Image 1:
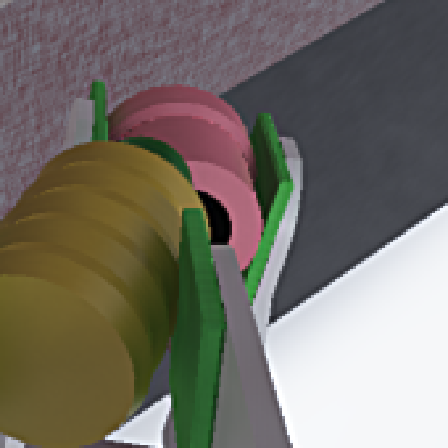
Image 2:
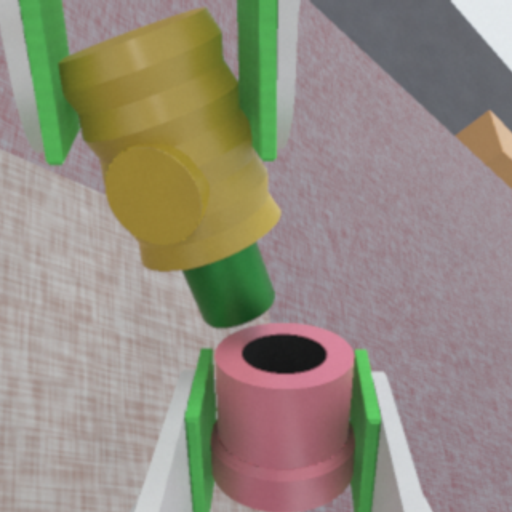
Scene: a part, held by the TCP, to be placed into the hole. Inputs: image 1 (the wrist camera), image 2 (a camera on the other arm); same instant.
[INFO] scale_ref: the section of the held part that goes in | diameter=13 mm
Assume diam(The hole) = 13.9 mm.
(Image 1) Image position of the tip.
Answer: [146, 179]
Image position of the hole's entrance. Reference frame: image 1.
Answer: [182, 231]
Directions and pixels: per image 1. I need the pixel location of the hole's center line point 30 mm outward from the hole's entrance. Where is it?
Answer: [204, 360]
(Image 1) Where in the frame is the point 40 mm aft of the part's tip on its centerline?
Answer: [43, 348]
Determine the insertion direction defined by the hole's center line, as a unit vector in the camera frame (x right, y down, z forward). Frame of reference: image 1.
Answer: [-0.01, -0.55, 0.83]
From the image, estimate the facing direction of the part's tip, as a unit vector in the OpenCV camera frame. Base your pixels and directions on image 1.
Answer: [0.31, -0.52, 0.79]
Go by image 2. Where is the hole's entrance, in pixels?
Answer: [284, 352]
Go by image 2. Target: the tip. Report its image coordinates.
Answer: [240, 308]
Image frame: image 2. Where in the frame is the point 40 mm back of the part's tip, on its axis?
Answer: [140, 59]
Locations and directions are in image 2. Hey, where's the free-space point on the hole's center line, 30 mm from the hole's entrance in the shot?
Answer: [287, 160]
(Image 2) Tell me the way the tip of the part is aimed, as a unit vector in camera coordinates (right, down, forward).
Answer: [0.29, 0.78, 0.55]
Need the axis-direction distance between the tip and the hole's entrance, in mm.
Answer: 3.7 mm
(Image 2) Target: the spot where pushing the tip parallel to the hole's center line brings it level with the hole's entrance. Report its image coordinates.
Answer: [240, 327]
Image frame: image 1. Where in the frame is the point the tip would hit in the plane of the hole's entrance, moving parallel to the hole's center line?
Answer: [145, 166]
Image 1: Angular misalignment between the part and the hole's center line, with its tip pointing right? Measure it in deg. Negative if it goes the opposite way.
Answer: 18
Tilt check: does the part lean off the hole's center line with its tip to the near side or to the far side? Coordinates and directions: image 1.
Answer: far side
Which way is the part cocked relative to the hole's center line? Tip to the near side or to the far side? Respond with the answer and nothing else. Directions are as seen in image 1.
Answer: far side
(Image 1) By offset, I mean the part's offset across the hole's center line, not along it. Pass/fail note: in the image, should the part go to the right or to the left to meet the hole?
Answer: To the right
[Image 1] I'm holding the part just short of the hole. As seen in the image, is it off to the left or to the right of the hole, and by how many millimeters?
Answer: To the left, 3.9 mm
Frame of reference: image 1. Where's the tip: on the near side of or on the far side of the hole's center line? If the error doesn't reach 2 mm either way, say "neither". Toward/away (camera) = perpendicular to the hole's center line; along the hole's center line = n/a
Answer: near side
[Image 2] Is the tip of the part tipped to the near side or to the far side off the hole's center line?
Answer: far side
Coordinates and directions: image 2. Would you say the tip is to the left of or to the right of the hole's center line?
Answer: left
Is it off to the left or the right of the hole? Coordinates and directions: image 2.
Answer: left
